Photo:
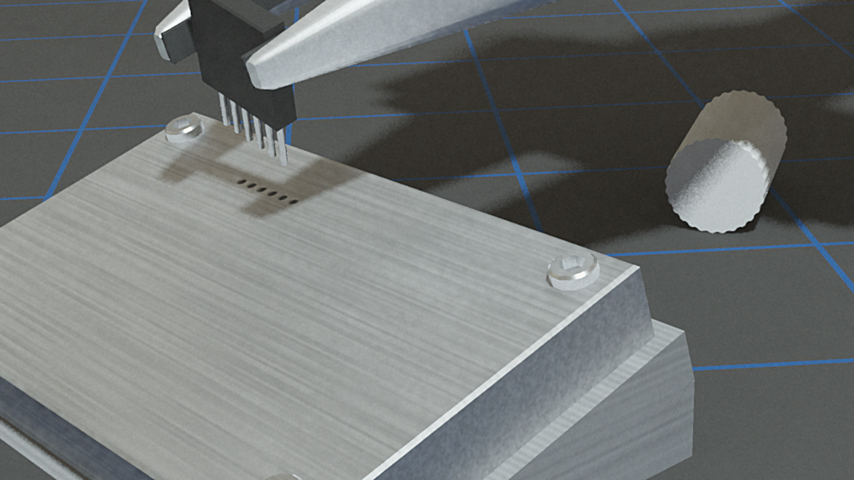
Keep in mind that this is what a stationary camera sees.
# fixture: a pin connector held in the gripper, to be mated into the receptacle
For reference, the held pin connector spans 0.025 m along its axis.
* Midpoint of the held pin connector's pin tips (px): (255, 143)
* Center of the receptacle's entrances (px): (267, 191)
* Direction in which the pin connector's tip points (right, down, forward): [0.04, 0.72, 0.69]
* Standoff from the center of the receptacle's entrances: 7.6 mm
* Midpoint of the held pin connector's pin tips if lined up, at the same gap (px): (251, 145)
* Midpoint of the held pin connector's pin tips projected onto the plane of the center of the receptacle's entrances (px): (271, 188)
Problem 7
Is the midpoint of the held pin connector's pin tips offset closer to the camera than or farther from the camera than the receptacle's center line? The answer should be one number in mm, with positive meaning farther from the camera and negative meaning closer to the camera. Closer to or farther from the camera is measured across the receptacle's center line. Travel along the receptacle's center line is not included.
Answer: 0.4
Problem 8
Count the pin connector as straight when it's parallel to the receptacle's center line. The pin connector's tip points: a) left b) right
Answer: a
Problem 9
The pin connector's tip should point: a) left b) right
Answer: b
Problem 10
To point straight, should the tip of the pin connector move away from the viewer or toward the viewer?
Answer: toward
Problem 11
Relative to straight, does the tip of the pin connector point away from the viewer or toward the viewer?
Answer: away
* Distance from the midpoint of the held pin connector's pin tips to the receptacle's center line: 0.8 mm
